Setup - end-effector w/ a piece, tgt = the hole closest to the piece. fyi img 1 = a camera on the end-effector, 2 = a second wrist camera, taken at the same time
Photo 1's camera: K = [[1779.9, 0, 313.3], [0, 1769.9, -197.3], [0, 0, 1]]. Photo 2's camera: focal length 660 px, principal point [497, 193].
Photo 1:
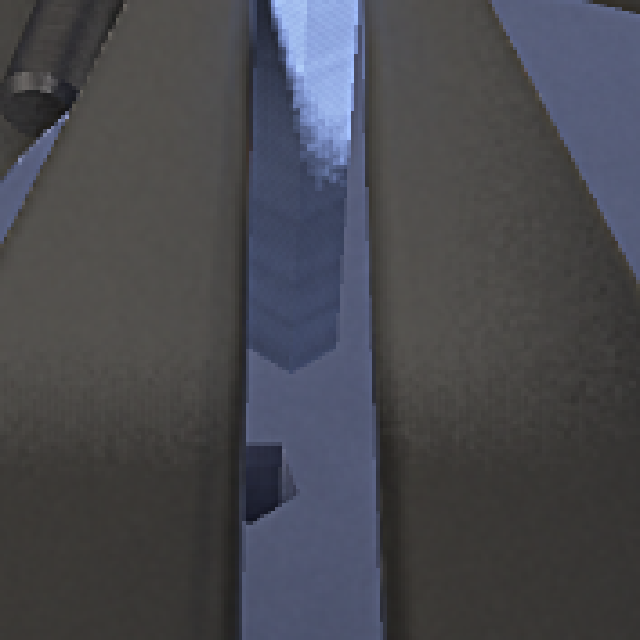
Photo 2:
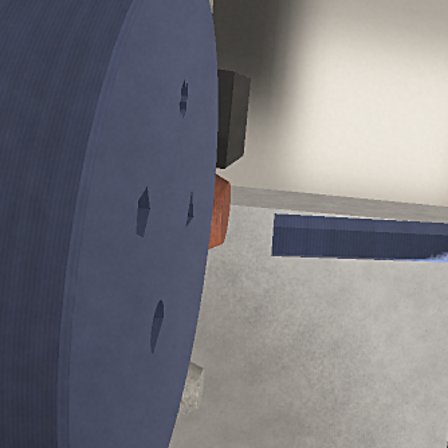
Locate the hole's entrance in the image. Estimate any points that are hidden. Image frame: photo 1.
[251, 479]
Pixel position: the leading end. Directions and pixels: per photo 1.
[291, 335]
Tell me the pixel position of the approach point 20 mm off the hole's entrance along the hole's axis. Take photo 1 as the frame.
[251, 341]
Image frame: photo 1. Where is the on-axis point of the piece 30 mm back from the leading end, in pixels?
[302, 67]
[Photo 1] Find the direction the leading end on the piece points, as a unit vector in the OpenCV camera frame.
[-0.04, 0.85, 0.53]
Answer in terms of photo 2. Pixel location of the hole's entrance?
[143, 213]
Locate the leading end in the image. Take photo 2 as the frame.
[272, 236]
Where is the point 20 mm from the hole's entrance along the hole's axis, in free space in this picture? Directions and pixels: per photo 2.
[270, 223]
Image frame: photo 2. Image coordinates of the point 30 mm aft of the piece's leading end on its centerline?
[437, 243]
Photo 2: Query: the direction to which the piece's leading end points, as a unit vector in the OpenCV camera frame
[-0.94, -0.07, -0.32]
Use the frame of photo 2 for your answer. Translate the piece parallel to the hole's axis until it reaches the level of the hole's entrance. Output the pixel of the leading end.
[145, 226]
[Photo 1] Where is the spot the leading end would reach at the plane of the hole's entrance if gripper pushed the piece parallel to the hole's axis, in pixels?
[288, 477]
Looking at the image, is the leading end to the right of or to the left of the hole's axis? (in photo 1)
right
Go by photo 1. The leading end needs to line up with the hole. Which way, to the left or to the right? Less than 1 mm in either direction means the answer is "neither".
left
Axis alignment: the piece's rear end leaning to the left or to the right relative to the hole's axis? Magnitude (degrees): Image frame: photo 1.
right, 1 degree
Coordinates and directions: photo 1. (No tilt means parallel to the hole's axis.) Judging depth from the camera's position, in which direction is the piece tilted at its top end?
Away from the camera's position
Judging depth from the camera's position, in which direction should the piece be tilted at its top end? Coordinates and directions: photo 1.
Toward the camera's position
